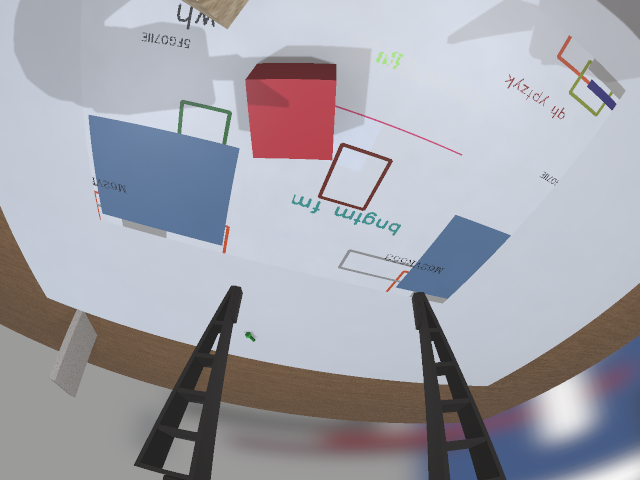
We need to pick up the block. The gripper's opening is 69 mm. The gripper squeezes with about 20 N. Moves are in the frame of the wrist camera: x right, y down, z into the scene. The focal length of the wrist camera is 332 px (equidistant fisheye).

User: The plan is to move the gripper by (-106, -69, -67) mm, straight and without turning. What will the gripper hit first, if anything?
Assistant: Nothing
